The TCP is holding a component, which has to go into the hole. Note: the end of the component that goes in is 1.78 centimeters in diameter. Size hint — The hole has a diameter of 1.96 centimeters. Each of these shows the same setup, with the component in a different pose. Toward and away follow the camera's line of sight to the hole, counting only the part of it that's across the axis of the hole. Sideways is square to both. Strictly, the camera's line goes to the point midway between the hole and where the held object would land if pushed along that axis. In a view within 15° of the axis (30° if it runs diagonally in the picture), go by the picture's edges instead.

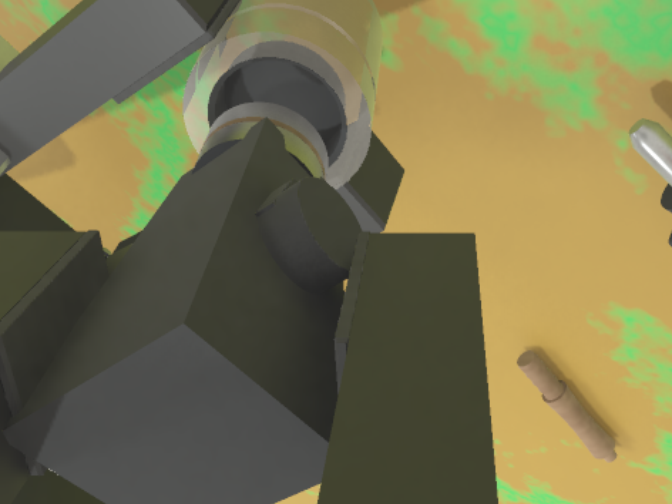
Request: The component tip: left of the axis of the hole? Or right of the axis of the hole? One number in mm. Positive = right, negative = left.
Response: 0.0
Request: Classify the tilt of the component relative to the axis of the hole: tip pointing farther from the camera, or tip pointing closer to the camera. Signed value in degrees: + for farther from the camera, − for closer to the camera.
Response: 0

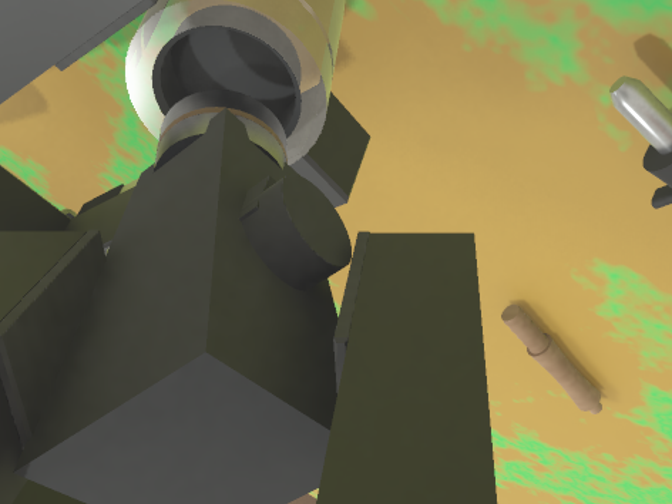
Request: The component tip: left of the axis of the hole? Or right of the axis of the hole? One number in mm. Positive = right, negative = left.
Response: 1.6

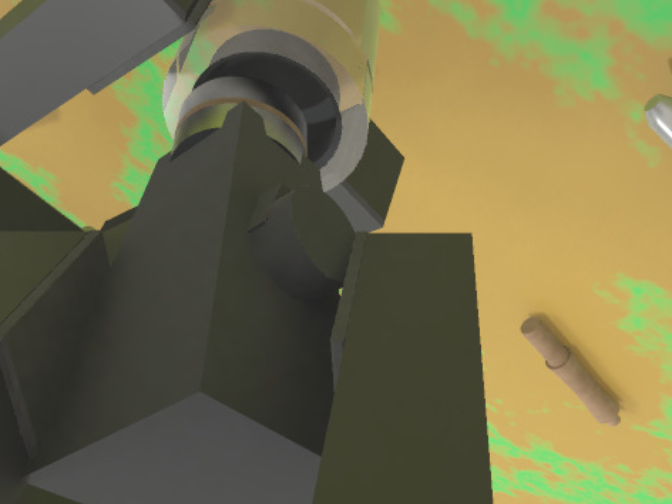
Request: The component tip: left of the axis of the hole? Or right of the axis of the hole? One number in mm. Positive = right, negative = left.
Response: -2.7
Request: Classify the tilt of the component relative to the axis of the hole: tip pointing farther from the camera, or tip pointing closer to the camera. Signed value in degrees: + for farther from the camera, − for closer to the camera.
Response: -4

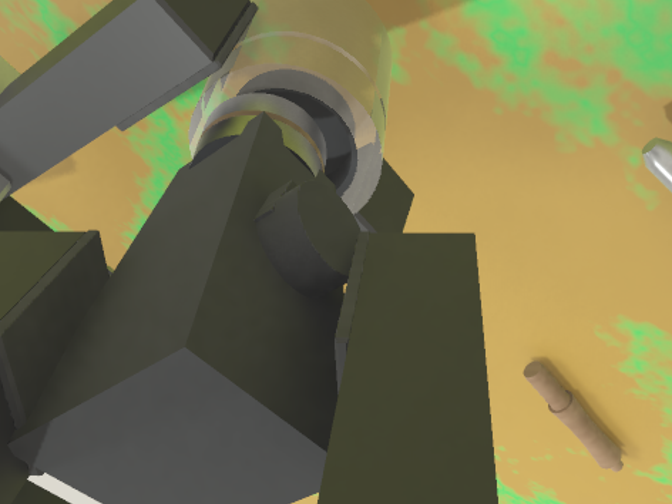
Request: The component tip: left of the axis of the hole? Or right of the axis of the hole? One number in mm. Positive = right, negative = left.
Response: -3.2
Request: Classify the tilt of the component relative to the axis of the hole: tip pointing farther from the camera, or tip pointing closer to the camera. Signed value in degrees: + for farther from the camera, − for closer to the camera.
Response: -3

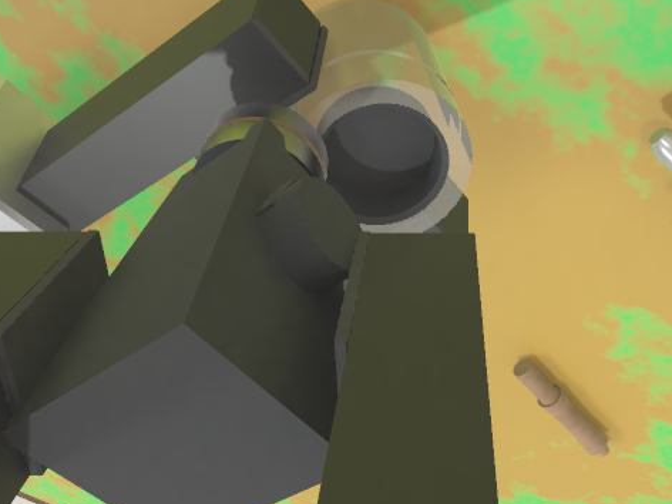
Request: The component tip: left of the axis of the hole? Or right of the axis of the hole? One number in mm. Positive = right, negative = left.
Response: -16.5
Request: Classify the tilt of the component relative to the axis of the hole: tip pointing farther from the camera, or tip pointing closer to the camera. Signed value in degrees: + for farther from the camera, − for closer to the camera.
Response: -1

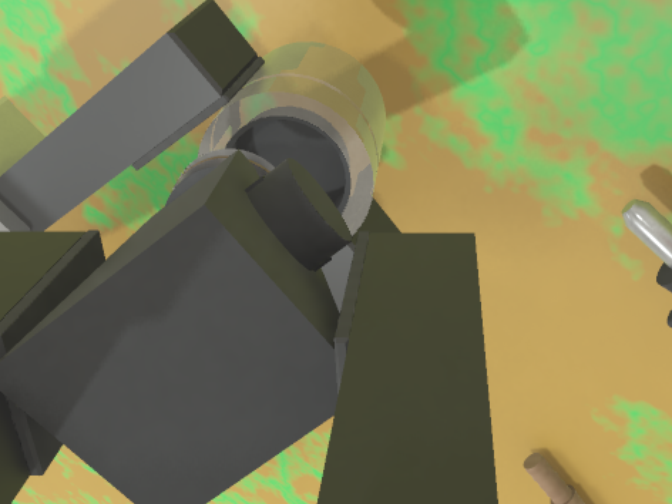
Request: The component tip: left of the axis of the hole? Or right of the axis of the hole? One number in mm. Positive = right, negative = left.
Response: -5.4
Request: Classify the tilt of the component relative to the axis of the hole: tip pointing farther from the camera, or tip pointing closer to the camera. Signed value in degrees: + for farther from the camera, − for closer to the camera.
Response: 10

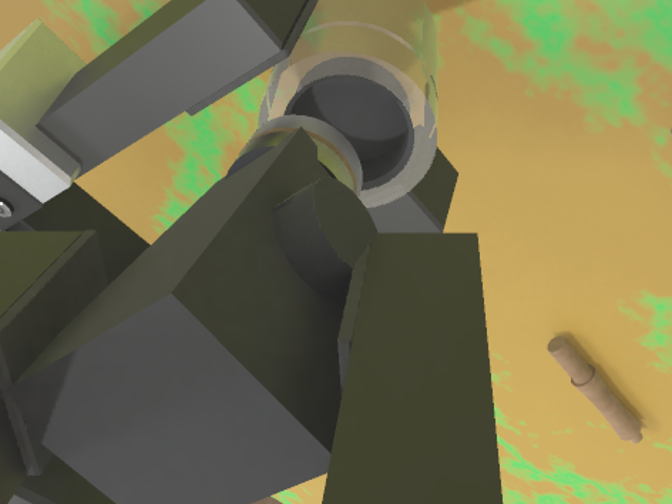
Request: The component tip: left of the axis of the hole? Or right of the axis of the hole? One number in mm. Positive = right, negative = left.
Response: -5.6
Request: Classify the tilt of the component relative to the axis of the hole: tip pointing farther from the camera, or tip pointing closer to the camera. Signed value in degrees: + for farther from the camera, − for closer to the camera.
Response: 5

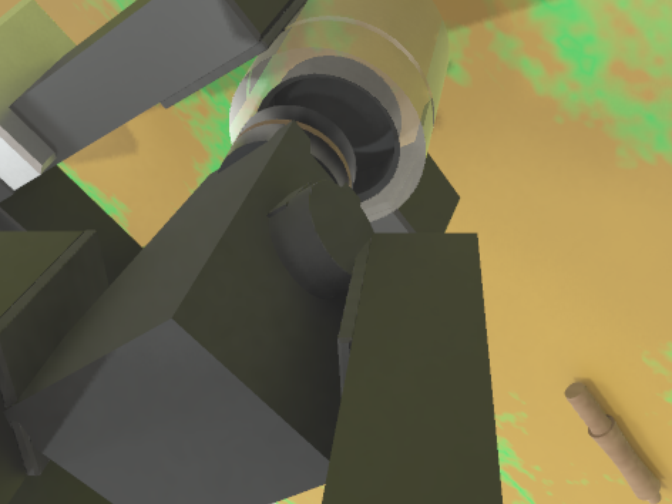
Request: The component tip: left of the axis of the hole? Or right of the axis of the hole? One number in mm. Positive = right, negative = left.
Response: -3.0
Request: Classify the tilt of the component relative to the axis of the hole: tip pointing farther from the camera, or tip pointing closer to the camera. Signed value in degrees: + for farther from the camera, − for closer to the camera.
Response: 1
